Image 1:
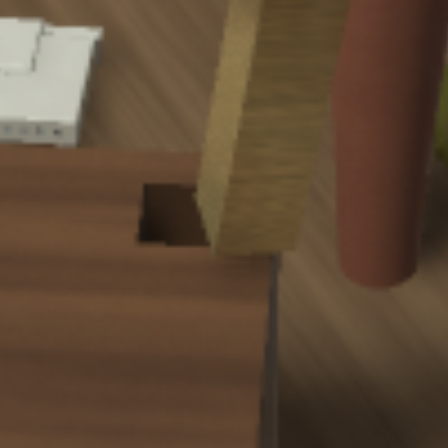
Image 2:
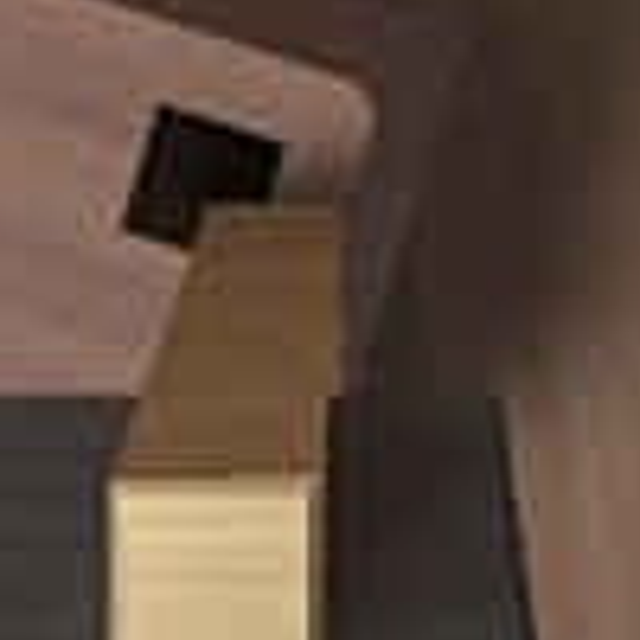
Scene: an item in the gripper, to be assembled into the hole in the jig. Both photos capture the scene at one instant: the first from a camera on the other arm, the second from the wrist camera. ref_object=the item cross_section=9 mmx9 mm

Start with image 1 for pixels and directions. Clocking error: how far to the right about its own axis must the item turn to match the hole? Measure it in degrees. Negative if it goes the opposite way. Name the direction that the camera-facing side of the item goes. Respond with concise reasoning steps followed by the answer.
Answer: Across its tip, its midline runs from [208, 229] to [279, 224]
Matched to the hole, that would run from [208, 221] to [280, 232]
So it's rolled about 17° to the right
So: -17

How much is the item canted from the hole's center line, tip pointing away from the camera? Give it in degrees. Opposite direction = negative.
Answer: 1

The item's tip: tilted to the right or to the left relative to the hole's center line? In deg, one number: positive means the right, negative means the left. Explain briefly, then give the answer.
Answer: Tip at [244, 226]
30 mm back along its center line: [286, 18]
If it were straight, that would be at [243, 11]
The difference has a component of 42.6 px to the right
At about 10.07 px/mm, that's 42.6 / 10.07 = 4.2 mm
Its tail end leans asin(4.2 / 30) = 8° that way, so its tip points to the left
So: -8

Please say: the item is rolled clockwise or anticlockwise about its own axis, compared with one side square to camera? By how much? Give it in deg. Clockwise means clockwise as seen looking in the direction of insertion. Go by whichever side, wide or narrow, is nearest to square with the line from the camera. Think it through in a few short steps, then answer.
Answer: Across its tip, its midline runs from [208, 229] to [279, 224]
Square to the camera, that would run from [208, 219] to [280, 234]
So it's rolled about 21° anticlockwise
So: Anticlockwise, 21°

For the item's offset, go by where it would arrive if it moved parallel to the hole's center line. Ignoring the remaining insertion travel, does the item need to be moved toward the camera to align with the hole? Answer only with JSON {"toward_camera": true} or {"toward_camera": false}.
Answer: {"toward_camera": false}

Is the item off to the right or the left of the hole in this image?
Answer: The right
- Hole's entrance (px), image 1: [183, 215]
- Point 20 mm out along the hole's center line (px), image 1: [180, 76]
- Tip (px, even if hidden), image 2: [277, 267]
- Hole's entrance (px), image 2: [202, 186]
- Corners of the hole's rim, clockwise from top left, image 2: [157, 99], [287, 142], [247, 273], [117, 230]
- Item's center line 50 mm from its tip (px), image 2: [233, 492]
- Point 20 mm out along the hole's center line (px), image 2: [135, 229]
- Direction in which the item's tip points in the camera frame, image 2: [0.00, -0.09, 1.00]
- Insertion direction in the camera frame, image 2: [0.13, -0.03, 0.99]
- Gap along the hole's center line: 1.9 mm
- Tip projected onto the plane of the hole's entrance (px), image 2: [282, 263]
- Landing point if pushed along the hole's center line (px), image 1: [244, 239]

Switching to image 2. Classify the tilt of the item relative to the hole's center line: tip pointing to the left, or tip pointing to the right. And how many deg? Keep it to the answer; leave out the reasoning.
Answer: Left, 8°

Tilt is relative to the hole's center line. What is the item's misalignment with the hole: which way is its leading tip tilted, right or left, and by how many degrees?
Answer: Left, 8 degrees

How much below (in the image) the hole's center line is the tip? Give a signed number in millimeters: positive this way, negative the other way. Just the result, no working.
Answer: 5.2

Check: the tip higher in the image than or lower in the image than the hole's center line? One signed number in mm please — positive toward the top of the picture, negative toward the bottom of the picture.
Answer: -5.2
